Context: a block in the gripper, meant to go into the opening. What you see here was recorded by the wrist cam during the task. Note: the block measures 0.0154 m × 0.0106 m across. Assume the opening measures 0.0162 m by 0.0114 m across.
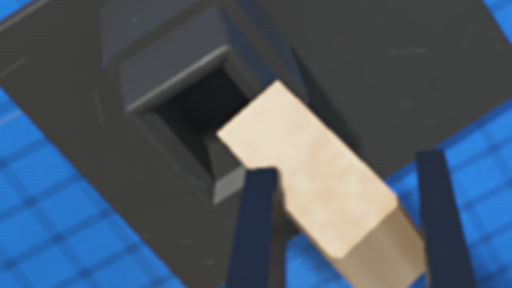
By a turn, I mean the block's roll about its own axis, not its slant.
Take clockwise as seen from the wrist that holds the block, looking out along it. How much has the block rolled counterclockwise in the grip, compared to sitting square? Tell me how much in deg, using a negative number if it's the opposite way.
21
